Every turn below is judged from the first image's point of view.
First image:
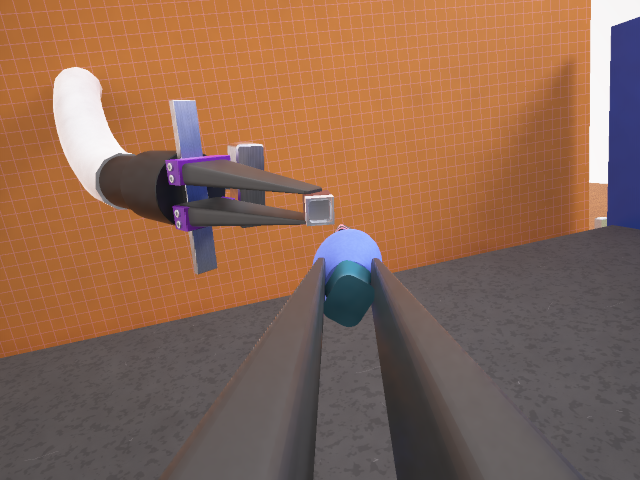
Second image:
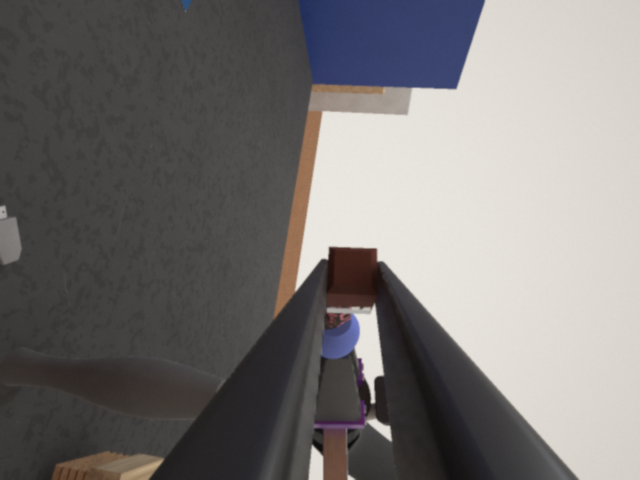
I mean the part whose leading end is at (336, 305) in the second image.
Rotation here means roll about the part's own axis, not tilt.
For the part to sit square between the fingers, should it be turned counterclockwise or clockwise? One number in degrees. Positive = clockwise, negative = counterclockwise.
-29
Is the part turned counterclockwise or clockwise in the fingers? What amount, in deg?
Clockwise, 29°
